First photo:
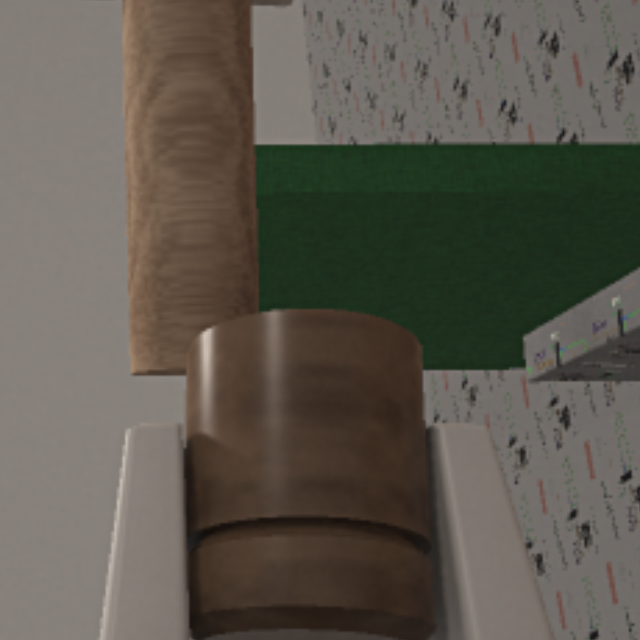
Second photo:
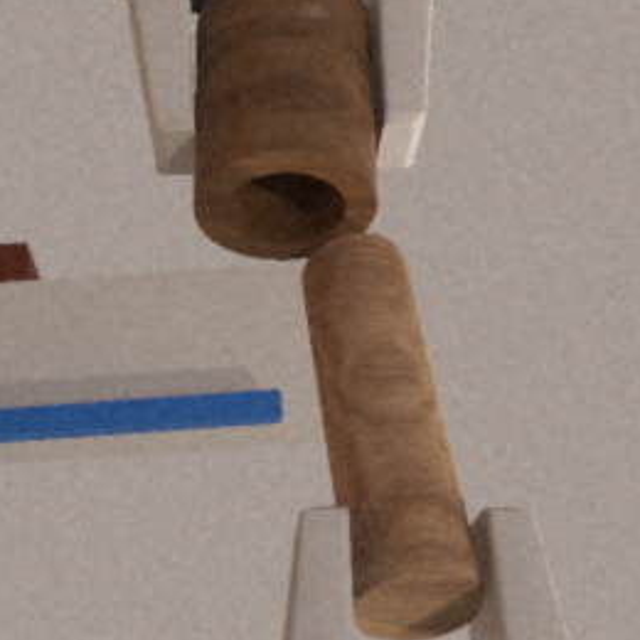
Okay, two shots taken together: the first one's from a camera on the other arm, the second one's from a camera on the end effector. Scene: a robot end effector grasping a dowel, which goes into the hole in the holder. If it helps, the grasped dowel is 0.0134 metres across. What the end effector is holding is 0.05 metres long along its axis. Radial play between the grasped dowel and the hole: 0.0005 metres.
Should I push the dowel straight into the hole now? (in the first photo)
Not yet. Swing the dowel's rear end 19° away from the camera, pivoting on its tip. Shift the dowel 10.5 mm right and 9.4 mm toward the camera. Then push it straight in.
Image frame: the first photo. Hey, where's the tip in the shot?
(195, 372)
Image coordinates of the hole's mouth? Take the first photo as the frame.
(302, 357)
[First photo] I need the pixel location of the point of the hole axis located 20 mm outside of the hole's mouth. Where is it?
(300, 173)
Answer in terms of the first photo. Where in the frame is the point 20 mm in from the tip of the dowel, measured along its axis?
(190, 179)
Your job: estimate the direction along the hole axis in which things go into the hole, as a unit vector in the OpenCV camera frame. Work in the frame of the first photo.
[-0.05, 0.94, -0.34]
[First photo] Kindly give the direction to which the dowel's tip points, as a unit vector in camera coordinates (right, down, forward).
[0.02, 1.00, -0.02]
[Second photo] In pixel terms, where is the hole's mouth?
(284, 210)
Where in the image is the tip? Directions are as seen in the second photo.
(353, 275)
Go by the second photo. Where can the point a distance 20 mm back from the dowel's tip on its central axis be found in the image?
(376, 390)
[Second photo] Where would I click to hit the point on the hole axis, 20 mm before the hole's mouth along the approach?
(286, 363)
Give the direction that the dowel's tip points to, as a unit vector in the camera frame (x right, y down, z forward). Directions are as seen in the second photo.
[-0.06, -0.81, 0.58]
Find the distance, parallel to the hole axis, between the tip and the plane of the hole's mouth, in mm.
2.3 mm
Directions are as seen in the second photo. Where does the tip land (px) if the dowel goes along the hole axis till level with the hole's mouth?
(353, 259)
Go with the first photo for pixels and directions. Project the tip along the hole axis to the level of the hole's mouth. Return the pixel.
(194, 393)
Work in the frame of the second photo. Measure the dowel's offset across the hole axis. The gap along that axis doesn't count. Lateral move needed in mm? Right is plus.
-8.2 mm
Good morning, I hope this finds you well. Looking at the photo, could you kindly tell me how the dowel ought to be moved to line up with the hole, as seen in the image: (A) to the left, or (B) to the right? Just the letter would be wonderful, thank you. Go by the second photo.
A
